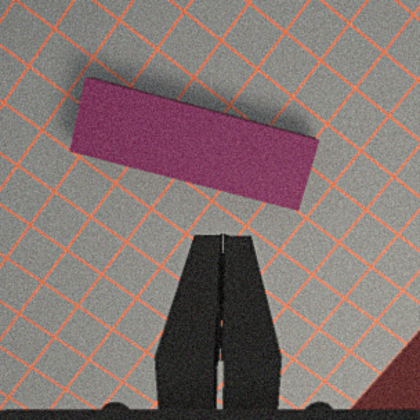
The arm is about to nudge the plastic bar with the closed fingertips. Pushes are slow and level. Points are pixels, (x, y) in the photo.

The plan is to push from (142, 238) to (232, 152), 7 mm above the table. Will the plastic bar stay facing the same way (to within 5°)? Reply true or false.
false
